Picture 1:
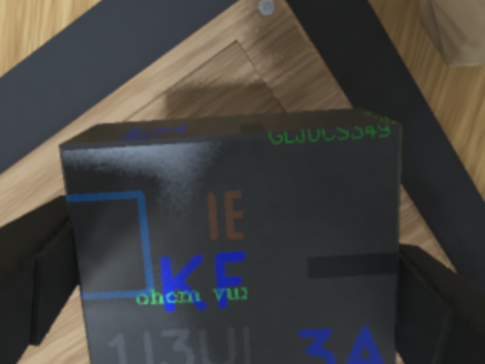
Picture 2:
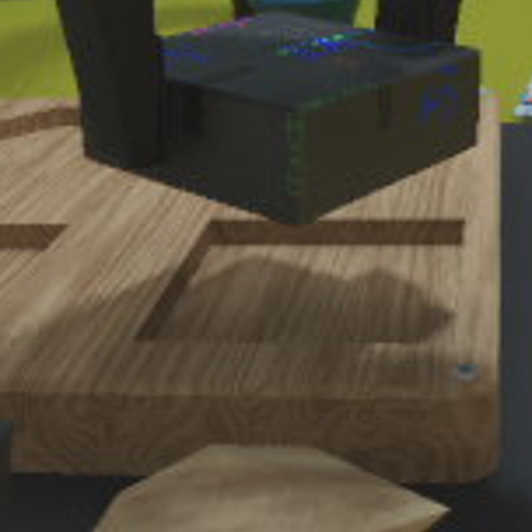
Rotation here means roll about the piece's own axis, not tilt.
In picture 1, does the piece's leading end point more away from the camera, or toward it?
Away

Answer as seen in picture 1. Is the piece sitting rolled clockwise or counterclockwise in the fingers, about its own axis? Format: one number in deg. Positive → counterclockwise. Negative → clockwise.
12

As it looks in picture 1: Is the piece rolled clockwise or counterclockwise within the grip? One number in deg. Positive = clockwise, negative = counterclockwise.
-12

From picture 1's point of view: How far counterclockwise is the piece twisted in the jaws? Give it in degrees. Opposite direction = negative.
12
